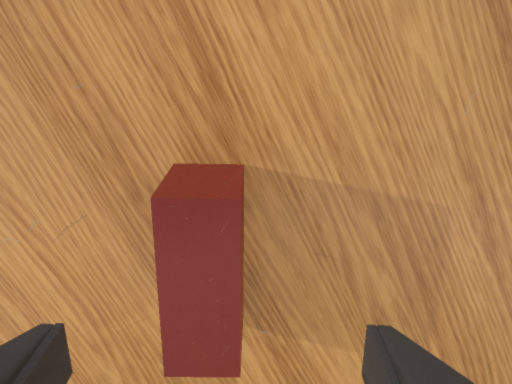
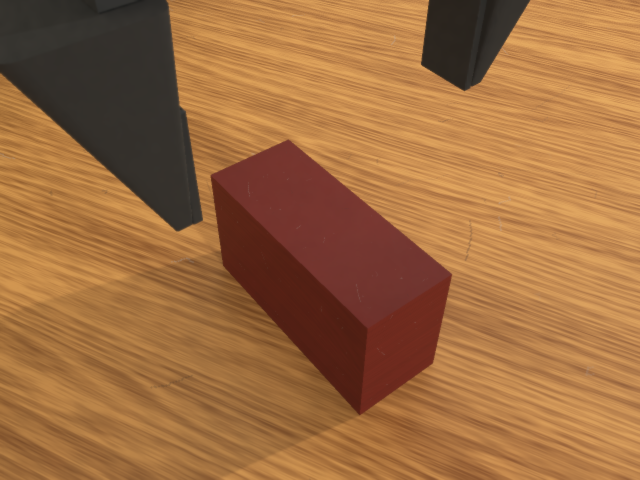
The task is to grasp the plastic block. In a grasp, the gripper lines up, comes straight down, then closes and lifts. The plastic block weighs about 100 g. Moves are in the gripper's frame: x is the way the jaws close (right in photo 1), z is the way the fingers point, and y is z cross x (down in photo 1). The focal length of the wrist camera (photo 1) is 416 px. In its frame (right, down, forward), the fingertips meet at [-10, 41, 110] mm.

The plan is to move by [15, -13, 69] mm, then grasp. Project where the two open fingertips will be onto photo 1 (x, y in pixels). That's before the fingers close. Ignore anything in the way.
[172, 207] and [363, 208]

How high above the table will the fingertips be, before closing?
22 mm

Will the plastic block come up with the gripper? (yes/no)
no

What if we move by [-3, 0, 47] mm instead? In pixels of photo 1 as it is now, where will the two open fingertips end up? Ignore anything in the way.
[114, 260] and [324, 261]

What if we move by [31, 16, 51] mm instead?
[209, 293] and [408, 294]

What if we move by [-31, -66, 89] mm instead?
[63, 68] and [252, 69]
